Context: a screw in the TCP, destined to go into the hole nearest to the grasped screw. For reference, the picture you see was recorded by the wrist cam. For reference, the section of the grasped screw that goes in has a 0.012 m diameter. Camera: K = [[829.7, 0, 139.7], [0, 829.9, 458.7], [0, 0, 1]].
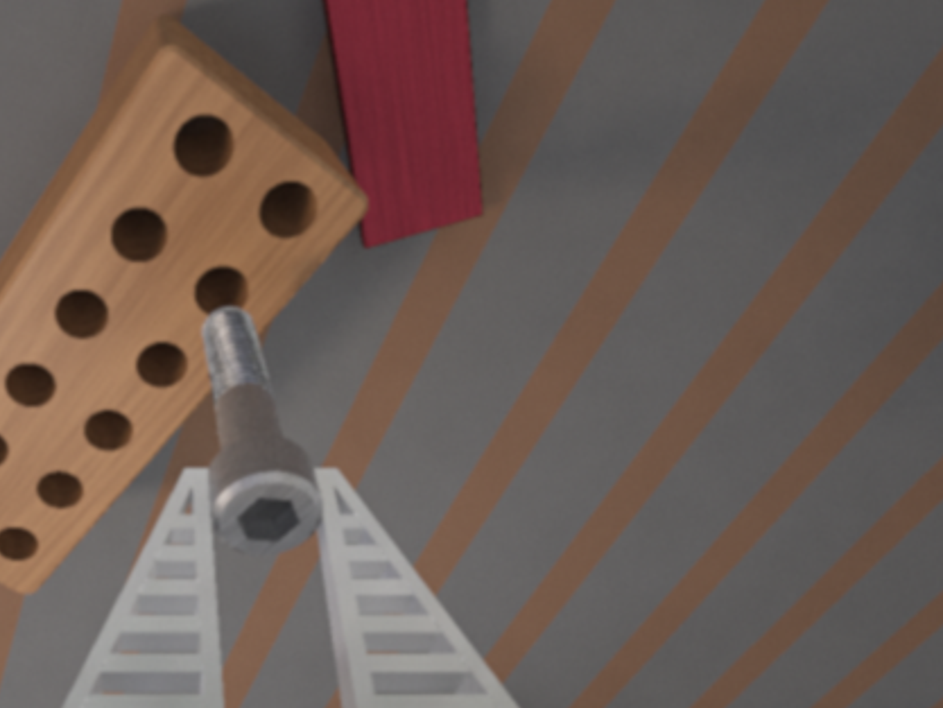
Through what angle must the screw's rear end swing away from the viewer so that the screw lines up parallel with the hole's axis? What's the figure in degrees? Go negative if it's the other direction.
-3
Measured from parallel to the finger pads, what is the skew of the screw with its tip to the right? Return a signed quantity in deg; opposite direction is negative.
-1
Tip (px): [228, 329]
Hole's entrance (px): [221, 292]
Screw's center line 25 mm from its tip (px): [241, 391]
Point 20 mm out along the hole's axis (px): [229, 328]
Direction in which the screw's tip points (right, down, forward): [-0.02, -0.62, 0.78]
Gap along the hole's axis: 17.9 mm
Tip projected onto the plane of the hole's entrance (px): [221, 296]
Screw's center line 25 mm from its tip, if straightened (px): [240, 384]
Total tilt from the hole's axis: 3 deg
